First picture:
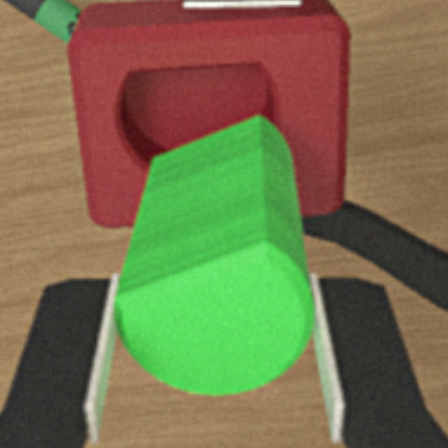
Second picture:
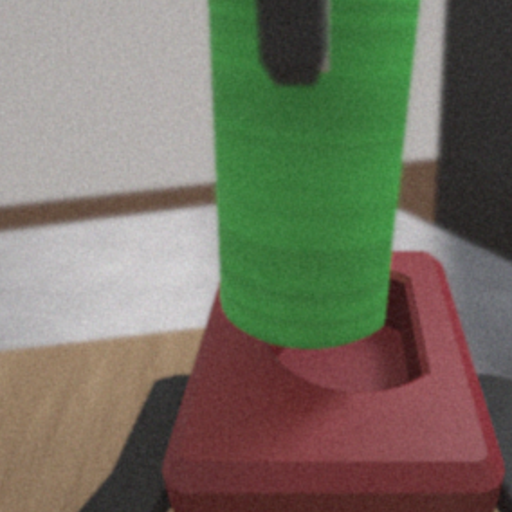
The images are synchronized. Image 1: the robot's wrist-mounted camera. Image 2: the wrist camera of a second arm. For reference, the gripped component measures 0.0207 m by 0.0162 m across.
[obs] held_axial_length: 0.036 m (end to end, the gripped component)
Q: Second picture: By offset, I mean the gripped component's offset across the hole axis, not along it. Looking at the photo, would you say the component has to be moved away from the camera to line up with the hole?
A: Yes

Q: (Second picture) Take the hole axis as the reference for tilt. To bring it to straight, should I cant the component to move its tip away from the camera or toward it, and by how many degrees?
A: Tip away from the camera, 5°

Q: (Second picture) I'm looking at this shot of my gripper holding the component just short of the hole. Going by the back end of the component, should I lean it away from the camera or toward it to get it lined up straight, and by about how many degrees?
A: Toward the camera, 5°

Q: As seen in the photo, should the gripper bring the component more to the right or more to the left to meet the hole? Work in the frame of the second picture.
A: It should bring it more to the right.

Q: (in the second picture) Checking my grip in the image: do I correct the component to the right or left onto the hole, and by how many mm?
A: Right, 6.2 mm

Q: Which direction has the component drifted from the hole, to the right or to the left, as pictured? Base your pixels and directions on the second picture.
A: It has drifted to the left.

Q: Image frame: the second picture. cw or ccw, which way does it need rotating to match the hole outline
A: cw

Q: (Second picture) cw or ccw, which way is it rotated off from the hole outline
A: ccw

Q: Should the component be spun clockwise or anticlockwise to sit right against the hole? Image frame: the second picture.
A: clockwise

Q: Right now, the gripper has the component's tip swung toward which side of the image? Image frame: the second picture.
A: Left

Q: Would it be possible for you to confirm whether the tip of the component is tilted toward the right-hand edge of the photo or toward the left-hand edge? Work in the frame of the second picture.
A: It is tilted toward the left-hand edge.

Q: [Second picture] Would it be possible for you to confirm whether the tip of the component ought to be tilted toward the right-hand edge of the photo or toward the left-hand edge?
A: It ought to be tilted toward the right-hand edge.
